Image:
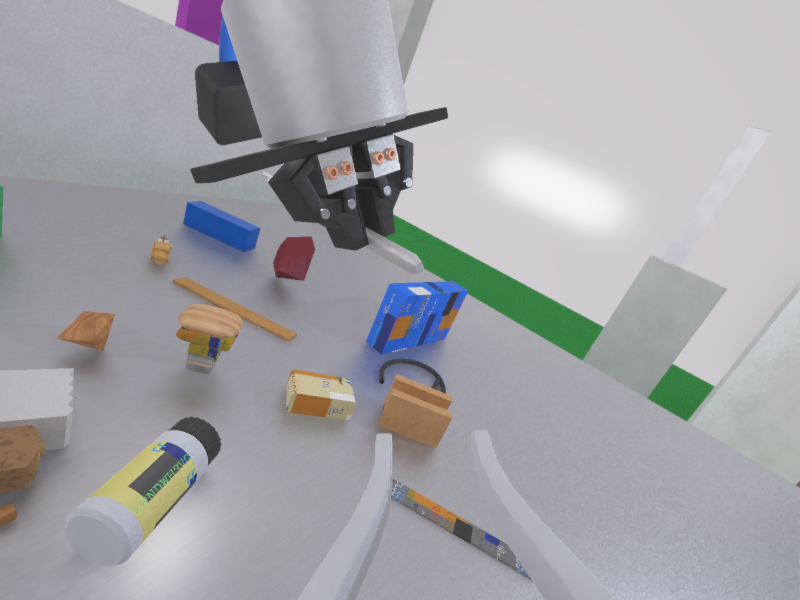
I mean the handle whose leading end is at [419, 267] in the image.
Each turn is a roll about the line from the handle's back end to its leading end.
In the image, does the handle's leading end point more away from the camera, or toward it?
Toward

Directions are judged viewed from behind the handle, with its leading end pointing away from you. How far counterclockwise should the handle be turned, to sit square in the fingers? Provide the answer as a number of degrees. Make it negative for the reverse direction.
27

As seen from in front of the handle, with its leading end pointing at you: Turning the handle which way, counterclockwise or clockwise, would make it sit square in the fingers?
Clockwise

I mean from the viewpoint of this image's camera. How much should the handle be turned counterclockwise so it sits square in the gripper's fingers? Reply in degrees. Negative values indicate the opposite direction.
-27

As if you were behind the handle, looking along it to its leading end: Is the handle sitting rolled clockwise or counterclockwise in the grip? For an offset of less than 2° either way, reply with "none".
Clockwise
